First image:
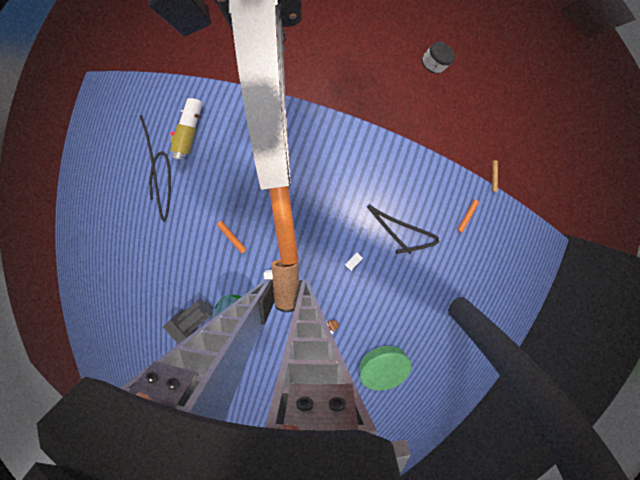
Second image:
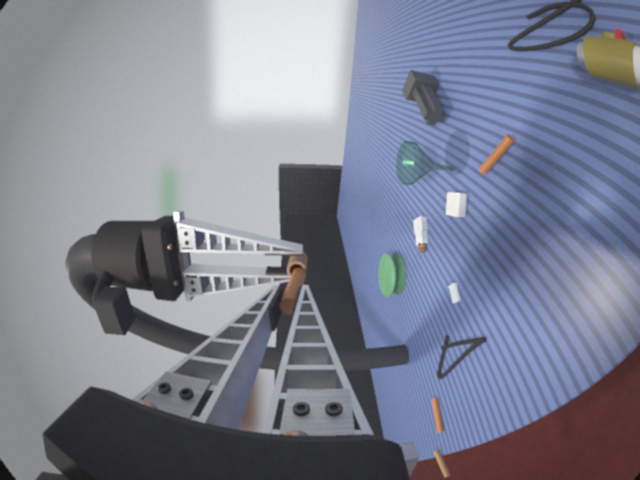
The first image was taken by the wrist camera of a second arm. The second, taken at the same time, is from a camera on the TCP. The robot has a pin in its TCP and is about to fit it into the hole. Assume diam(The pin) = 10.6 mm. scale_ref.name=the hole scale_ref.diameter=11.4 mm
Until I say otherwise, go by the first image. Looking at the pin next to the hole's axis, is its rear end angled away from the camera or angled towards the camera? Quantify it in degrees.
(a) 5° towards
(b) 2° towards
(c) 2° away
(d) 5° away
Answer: b
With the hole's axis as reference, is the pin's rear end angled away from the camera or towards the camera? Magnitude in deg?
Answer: 2° towards
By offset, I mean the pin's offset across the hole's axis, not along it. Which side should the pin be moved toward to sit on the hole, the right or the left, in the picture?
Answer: left
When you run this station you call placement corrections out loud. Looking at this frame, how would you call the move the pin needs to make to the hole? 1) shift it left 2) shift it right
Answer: 1
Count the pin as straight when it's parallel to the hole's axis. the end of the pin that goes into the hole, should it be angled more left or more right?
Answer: left
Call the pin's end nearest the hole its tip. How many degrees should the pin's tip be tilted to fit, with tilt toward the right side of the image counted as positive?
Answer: -7°
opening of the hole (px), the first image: [284, 263]
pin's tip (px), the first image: [289, 260]
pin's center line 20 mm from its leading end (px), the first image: [284, 228]
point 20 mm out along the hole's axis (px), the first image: [283, 230]
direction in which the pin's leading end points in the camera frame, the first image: [0.10, 0.95, 0.30]
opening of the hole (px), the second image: [296, 270]
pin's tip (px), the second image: [299, 274]
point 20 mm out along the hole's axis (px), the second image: [294, 281]
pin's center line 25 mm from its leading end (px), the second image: [295, 285]
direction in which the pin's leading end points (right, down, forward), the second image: [0.01, -0.17, 0.99]
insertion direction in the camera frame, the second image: [-0.04, -0.28, 0.96]
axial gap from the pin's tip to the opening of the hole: 0.7 mm
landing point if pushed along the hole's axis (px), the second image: [299, 273]
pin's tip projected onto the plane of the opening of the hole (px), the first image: [290, 262]
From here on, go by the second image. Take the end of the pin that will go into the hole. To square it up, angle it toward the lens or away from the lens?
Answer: Toward the lens
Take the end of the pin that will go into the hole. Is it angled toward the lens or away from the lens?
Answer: Away from the lens
